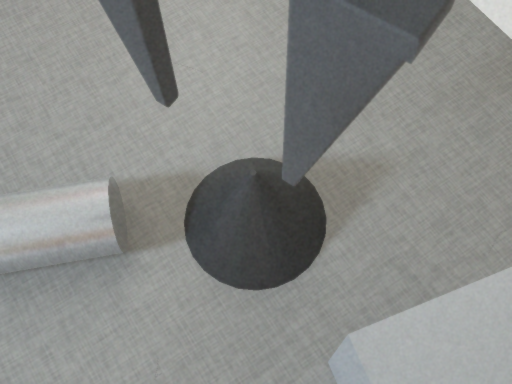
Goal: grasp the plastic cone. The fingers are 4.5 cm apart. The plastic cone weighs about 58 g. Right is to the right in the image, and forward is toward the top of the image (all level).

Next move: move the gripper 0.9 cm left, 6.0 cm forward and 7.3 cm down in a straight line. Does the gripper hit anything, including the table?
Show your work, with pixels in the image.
Path of the gripper's tip: (228, 136) to (221, 104)
Height above the table: 9.4 cm to 2.1 cm
Nothing is in the way.
Answer: No
